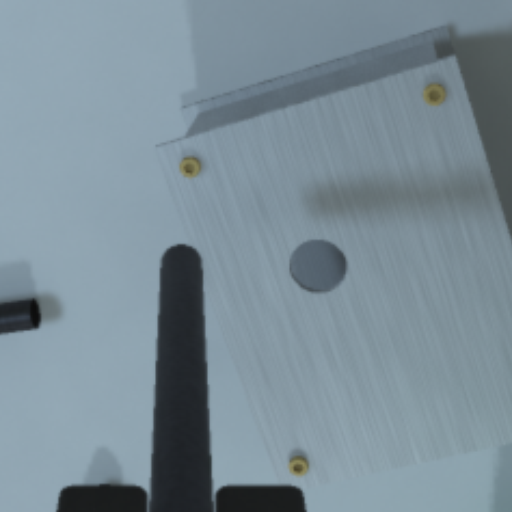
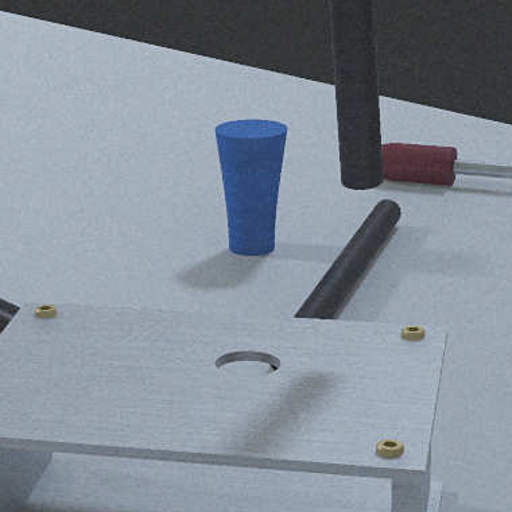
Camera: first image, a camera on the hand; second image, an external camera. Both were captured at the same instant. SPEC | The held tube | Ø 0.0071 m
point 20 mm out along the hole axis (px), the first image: [312, 309]
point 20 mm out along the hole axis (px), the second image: [247, 251]
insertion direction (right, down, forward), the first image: [0.16, -0.27, 0.95]
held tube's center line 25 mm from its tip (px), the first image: [181, 326]
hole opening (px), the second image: [247, 363]
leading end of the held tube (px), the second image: [362, 180]
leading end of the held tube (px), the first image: [181, 263]
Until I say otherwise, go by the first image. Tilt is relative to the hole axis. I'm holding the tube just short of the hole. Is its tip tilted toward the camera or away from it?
Away from the camera.
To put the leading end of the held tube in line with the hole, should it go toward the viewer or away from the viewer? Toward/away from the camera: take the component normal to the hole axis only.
away
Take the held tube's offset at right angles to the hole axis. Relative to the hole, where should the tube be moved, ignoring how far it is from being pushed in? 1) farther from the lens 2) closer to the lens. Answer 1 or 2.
1
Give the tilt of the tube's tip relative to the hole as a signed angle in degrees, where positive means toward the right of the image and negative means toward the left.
-9°
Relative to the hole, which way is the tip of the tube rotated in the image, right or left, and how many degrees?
Left, 9 degrees
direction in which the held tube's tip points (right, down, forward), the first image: [0.00, -0.27, 0.96]
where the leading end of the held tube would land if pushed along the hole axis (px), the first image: [205, 210]
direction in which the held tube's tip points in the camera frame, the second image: [0.14, 0.89, 0.44]
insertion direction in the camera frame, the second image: [0.05, 0.95, 0.31]
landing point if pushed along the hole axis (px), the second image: [359, 332]
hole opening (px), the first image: [318, 266]
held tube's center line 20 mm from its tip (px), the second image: [355, 71]
